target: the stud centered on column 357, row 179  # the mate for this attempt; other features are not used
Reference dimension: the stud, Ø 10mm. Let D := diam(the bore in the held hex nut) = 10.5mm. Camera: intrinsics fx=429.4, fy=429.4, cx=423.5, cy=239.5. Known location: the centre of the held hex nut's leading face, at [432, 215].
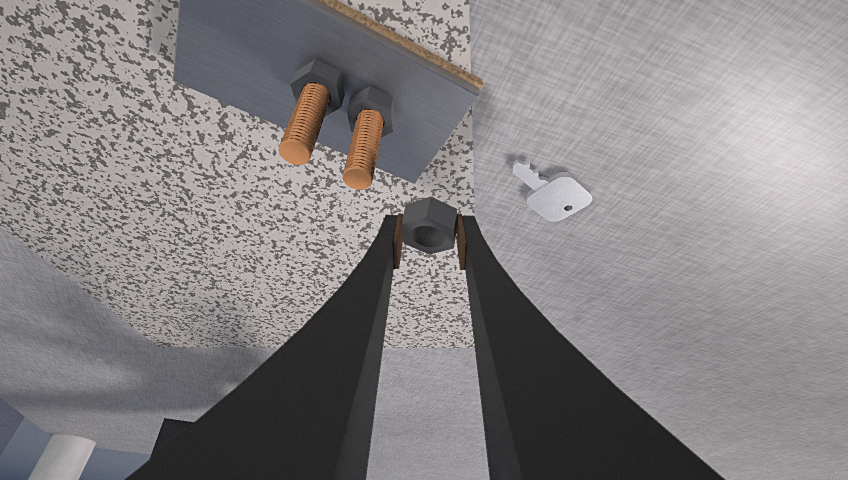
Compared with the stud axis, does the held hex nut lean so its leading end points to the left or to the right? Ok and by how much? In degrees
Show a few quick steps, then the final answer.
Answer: Leading end at [432, 215]
10 mm back along its center line: [427, 240]
If it were straight, that would be at [430, 240]
The difference has a component of 3.4 px to the left
At about 3.3 px/mm, that's 3.4 / 3.3 = 1.0 mm
Its back end leans asin(1.0 / 10) = 6° that way, so its leading end points to the right
So: Right, 6°

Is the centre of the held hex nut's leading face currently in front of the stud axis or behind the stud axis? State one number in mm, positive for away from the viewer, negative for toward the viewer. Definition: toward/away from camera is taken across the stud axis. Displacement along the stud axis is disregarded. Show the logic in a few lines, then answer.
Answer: Leading end at [432, 215], stud at [357, 179]
Gap along the axis ≈ 9.1 mm
Pushed straight on, it lands at [433, 195]
Its miss has a component of 5.1 px away from the viewer
Scale that way ≈ 2.21 px/mm
Offset = 5.1 / 2.21 = 2.3 mm
So: 2.3
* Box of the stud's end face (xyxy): [342, 168, 372, 190]
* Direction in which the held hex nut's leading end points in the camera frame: [0.16, -0.78, 0.60]
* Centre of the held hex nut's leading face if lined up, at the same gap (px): [352, 199]
